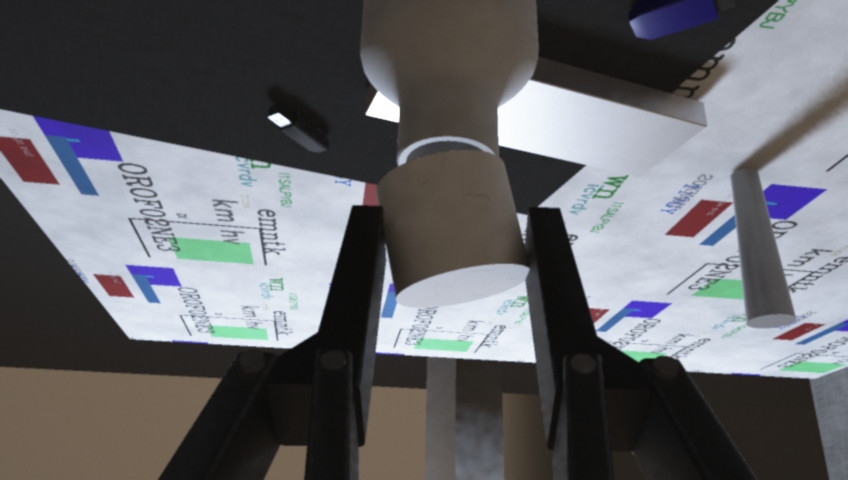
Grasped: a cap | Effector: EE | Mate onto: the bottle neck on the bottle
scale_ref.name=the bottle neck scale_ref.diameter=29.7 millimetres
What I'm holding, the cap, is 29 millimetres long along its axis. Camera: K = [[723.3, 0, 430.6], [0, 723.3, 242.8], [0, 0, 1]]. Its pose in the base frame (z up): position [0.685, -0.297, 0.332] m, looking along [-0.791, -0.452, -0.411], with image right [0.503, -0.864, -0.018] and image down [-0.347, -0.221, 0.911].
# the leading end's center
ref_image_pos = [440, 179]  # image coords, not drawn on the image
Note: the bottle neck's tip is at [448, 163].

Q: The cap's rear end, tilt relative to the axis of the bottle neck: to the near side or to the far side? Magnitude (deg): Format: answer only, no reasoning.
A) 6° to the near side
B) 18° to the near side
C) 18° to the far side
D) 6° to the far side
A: D

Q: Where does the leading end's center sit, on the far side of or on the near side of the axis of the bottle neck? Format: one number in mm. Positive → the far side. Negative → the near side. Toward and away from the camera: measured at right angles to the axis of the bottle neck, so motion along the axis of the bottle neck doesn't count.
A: -17.7

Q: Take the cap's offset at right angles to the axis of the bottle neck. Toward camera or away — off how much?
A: 17.7 mm toward the camera.

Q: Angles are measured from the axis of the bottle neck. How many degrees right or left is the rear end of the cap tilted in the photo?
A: 12° right.

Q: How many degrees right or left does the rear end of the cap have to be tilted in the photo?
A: 12° left.

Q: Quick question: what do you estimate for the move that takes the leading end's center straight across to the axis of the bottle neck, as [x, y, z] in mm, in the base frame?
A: [-14.2, -10.8, 0.0]

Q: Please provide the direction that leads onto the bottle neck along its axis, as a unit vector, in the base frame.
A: [0.00, 0.00, -1.00]

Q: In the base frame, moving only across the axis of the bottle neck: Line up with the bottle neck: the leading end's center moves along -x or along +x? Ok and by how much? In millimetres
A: 14.2 mm -x

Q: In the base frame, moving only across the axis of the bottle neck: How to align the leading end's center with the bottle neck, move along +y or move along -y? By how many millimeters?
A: 10.8 mm -y

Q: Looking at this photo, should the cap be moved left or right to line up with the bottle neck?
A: It should be moved right.

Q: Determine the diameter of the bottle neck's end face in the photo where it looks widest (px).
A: 98

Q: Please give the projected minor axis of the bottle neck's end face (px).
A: 50

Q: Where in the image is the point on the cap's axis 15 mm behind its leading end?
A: [452, 233]

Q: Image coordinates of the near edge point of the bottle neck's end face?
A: [448, 136]

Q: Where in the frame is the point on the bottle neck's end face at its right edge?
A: [497, 163]

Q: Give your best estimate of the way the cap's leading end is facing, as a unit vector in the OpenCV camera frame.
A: [-0.19, -0.93, 0.31]

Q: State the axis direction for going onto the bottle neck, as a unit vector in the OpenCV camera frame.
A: [0.02, -0.91, 0.41]

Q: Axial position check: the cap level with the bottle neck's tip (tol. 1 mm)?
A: no

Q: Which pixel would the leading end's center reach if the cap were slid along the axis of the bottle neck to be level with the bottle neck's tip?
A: [441, 129]

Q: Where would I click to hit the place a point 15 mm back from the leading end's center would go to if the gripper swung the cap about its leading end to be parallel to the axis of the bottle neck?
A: [439, 232]
